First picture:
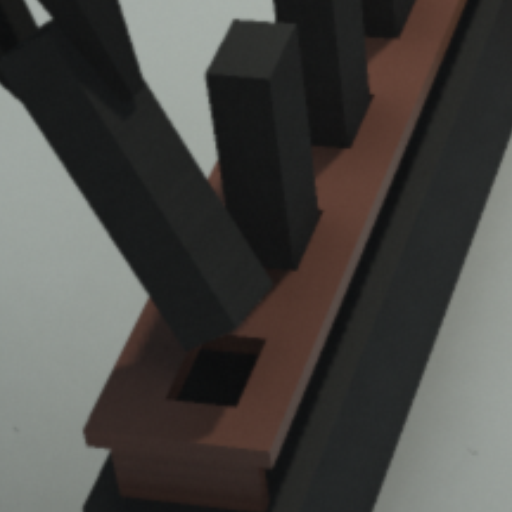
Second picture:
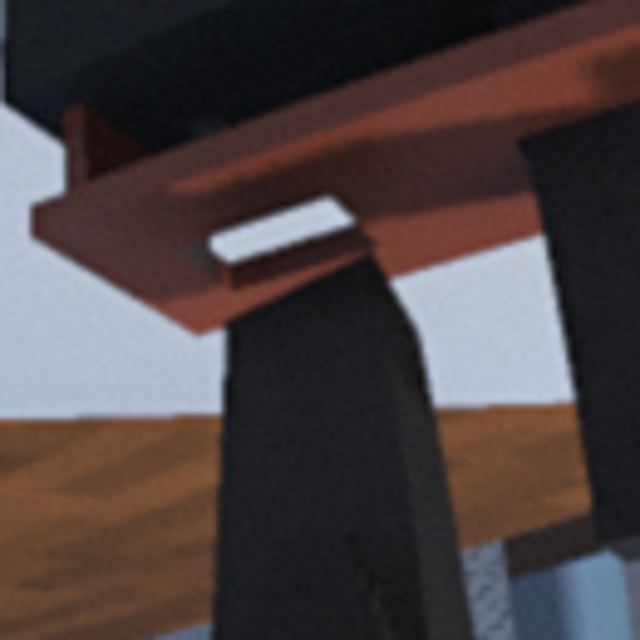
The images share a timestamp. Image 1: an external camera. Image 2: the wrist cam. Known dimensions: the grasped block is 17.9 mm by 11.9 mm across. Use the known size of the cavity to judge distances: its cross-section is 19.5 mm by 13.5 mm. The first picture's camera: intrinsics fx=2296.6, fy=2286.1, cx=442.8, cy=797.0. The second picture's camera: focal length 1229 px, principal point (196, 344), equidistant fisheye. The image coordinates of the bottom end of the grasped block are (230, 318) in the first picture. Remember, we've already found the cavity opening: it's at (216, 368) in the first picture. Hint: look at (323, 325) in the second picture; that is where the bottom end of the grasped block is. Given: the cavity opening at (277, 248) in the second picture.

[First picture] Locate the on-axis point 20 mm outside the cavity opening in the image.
(201, 279)
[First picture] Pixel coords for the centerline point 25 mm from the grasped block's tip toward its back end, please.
(152, 197)
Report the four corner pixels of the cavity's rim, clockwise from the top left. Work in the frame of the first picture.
(197, 331), (267, 338), (236, 407), (164, 399)
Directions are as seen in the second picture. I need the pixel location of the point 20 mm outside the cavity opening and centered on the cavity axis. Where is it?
(294, 417)
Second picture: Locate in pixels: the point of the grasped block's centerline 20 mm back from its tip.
(332, 439)
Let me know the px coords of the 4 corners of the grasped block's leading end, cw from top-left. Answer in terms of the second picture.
(225, 319), (371, 249), (420, 332), (278, 396)
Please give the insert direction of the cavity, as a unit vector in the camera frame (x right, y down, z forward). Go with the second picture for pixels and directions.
[-0.06, -0.92, 0.39]
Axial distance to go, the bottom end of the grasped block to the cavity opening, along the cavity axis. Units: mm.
9.4 mm
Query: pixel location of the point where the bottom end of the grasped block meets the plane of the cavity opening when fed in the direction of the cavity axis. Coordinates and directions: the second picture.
(314, 249)
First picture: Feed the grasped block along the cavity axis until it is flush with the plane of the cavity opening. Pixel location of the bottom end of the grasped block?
(236, 359)
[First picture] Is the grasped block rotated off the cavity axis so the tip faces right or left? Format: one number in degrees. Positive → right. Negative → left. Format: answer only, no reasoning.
23
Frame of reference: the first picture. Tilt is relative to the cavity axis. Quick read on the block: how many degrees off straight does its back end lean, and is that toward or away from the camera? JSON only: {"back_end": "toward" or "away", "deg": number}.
{"back_end": "away", "deg": 25}
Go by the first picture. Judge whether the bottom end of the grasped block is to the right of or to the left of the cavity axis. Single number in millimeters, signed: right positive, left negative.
3.9
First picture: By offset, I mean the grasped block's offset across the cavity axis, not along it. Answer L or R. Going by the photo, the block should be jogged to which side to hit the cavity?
L
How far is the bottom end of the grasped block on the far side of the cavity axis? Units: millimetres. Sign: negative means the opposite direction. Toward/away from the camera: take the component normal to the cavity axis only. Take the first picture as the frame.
1.9
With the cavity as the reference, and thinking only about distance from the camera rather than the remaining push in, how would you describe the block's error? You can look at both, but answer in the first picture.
Further from the camera than the target
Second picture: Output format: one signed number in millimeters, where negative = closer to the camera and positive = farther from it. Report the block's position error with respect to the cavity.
1.3
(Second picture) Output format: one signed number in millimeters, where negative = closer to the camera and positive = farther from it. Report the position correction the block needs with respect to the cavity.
-1.3
